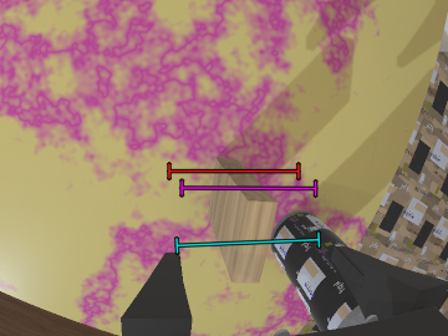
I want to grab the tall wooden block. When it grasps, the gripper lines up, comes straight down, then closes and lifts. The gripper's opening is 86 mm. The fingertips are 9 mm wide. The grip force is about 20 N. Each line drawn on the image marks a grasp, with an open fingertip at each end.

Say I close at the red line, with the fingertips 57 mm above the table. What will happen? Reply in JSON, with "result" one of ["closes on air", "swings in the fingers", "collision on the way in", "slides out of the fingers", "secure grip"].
{"result": "secure grip"}
